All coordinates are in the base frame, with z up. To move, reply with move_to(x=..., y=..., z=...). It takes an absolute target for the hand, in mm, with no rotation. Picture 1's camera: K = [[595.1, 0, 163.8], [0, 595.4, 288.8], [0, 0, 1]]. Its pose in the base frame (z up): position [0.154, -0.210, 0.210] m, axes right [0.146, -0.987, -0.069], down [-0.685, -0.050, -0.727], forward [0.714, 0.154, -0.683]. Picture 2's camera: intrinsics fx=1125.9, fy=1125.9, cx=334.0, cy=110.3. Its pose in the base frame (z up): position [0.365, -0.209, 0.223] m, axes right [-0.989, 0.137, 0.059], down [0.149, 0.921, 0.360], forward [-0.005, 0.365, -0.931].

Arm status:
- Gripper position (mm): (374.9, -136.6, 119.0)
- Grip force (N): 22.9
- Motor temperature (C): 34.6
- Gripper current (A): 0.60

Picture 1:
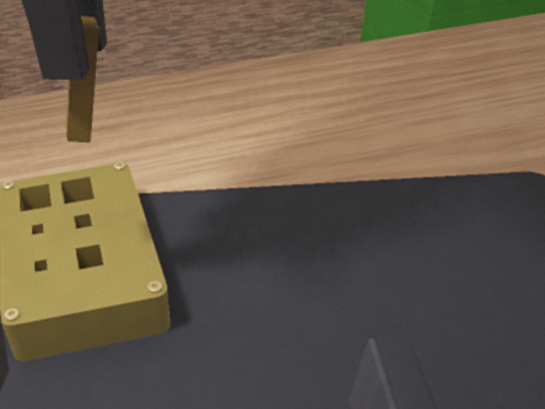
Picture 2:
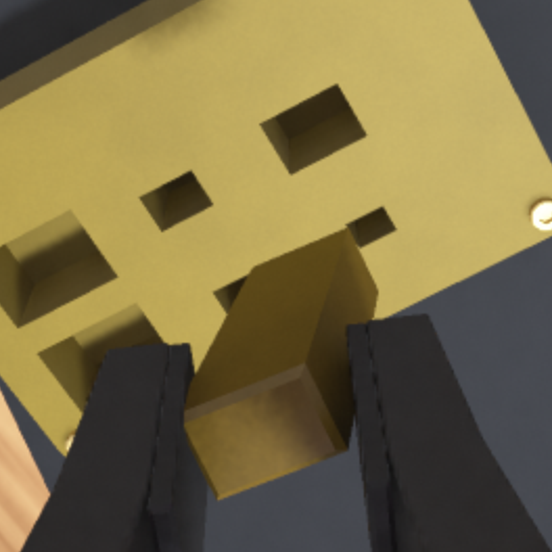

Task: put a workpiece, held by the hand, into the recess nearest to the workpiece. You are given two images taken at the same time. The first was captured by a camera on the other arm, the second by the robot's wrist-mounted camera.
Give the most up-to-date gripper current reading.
0.60 A
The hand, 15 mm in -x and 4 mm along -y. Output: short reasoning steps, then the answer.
Now at (374.9, -136.6, 119.0)
Move by (-15.0, -4.0, 0.0)
x: 374.9 - 15.0 = 359.9
y: -136.6 - 4.0 = -140.6
z: 119.0 + 0.0 = 119.0
=> move_to(x=359.9, y=-140.6, z=119.0)
